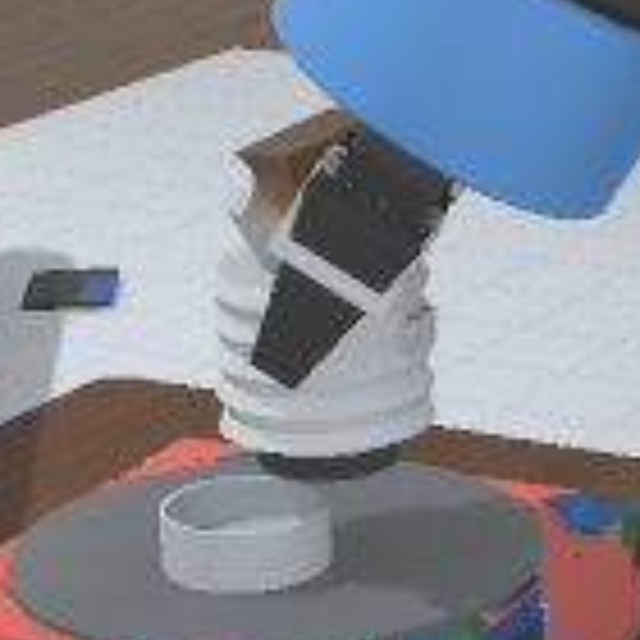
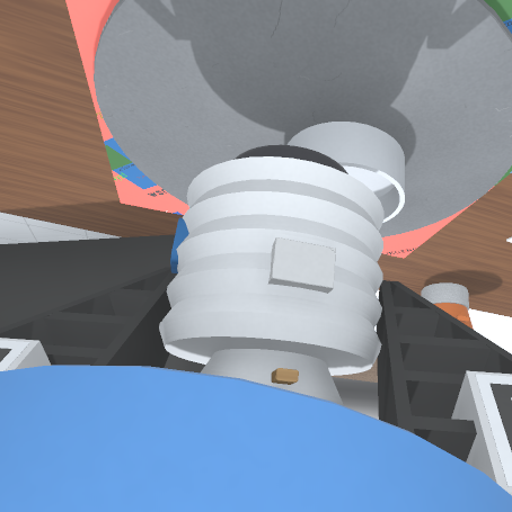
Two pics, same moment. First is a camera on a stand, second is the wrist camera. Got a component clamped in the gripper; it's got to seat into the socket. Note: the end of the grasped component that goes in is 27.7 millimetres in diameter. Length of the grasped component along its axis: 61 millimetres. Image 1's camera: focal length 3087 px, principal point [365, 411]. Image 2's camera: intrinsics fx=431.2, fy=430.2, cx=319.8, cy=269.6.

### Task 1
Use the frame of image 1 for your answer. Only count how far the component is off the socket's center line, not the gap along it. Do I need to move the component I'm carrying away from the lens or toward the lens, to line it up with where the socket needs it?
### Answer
I need to move it toward the lens.
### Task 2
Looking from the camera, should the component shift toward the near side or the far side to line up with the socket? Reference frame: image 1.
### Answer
Near side
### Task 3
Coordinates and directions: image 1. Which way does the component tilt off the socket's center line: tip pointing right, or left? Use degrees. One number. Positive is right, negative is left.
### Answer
1
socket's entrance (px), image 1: [243, 504]
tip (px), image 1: [330, 457]
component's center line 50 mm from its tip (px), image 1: [312, 193]
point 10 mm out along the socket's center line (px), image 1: [240, 452]
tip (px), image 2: [289, 184]
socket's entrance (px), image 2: [341, 200]
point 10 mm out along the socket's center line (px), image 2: [339, 236]
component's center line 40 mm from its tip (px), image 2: [268, 374]
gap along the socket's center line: 5.4 mm
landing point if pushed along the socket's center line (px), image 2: [292, 163]
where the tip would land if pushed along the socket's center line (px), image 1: [332, 484]
